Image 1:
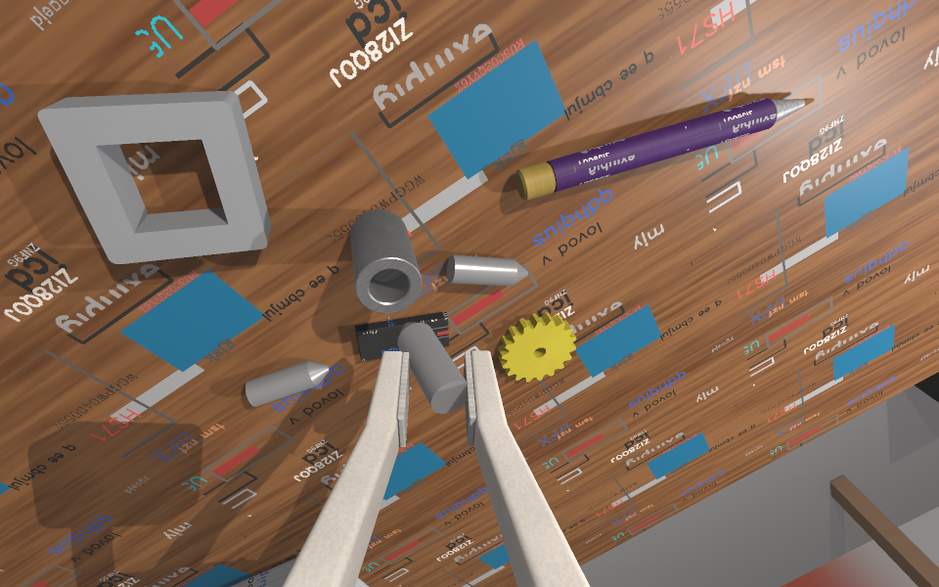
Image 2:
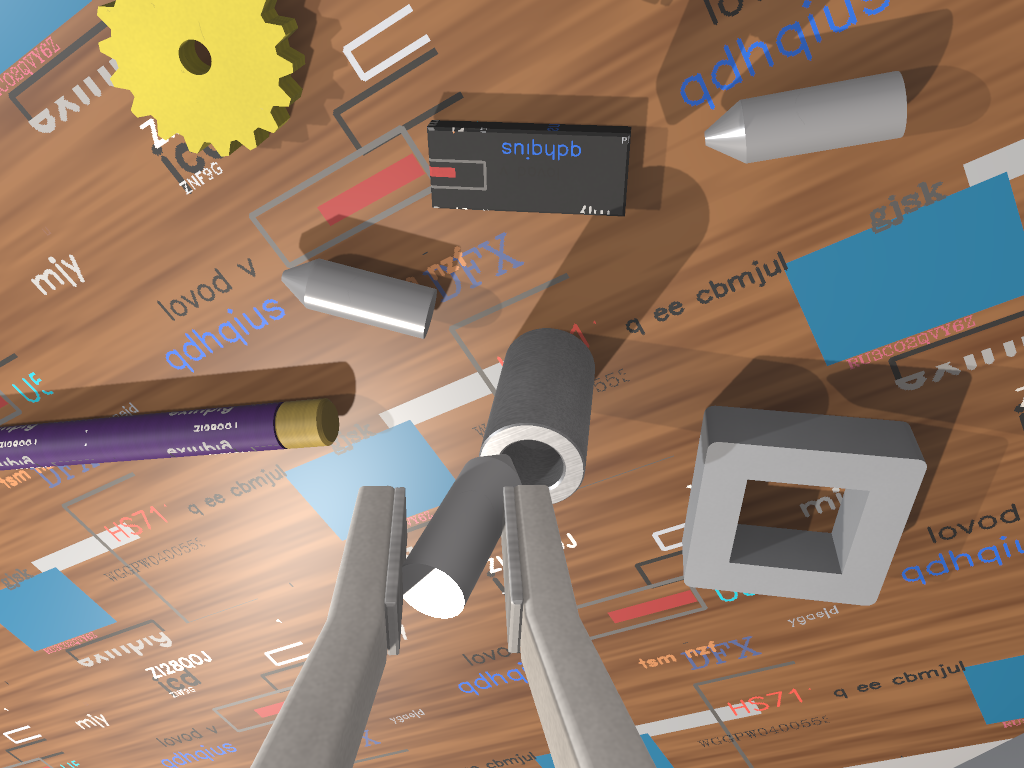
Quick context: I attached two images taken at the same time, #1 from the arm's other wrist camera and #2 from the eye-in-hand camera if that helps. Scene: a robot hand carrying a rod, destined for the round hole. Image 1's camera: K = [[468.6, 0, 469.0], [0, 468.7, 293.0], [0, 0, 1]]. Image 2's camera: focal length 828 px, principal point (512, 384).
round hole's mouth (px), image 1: (389, 287)
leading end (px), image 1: (407, 325)
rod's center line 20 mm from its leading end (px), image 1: (429, 361)
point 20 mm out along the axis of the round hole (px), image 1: (396, 321)
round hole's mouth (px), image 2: (531, 467)
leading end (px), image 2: (505, 459)
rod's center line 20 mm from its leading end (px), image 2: (467, 525)
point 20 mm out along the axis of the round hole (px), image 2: (519, 532)
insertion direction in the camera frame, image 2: [0.14, -0.56, 0.82]
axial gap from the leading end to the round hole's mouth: 10.1 mm
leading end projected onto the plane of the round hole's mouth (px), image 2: (512, 428)
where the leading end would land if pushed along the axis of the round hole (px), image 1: (403, 308)
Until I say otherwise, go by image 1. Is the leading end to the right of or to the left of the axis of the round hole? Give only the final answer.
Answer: right
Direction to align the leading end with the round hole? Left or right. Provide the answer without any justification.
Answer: left
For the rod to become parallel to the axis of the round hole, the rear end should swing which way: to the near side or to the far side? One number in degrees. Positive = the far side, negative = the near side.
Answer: -1
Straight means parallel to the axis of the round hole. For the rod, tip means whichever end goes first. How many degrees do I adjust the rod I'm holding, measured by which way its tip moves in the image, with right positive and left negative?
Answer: 12°
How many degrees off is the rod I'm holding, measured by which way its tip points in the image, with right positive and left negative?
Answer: -12°
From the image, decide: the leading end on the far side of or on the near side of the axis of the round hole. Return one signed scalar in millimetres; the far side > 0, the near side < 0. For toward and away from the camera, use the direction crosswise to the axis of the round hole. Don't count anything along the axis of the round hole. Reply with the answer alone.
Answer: 10.3
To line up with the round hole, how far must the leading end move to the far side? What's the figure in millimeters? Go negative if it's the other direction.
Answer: -10.3
